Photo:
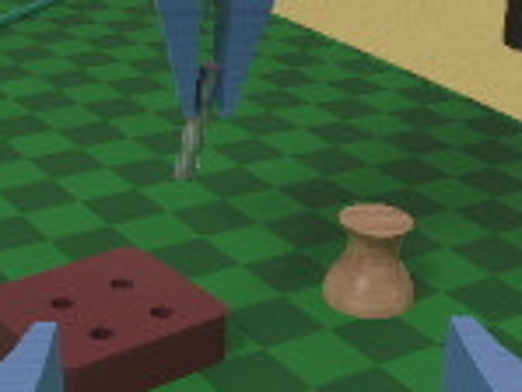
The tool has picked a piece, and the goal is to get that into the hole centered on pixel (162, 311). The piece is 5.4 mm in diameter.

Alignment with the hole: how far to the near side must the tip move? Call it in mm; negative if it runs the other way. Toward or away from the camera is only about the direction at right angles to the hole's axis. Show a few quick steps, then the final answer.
Tip at (183, 176), hole at (162, 311)
Gap along the axis ≈ 34.9 mm
Pushed straight in, it lands at (180, 299)
Its miss has a component of 12.9 px to the far side
Scale that way ≈ 1.9 px/mm
Offset = 12.9 / 1.9 = 6.8 mm
=> 6.8
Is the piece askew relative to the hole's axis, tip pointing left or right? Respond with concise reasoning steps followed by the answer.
Tip at (183, 176)
20 mm back along its center line: (202, 103)
If it were straight, that would be at (185, 100)
The difference has a component of 16.8 px right
At about 4.15 px/mm, that's 16.8 / 4.15 = 4.0 mm
Its upper end leans asin(4.0 / 20) = 12° that way, so its tip points left
=> left
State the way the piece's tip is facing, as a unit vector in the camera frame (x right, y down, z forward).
[-0.24, 0.84, 0.48]
